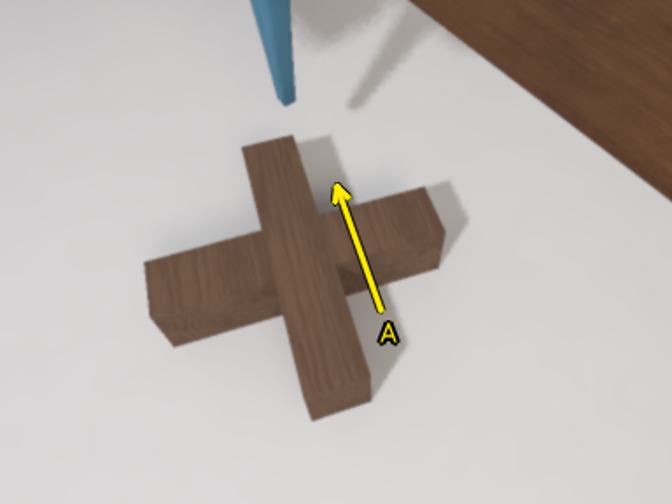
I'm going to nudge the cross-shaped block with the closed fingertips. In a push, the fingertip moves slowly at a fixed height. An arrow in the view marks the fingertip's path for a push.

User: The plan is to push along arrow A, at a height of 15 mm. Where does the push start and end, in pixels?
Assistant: From (381, 310) to (336, 186)

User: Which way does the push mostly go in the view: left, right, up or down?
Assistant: up

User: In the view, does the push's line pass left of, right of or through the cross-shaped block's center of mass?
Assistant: Right of it

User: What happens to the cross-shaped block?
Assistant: It slides, and turns counterclockwise by about 45° (seen from above).
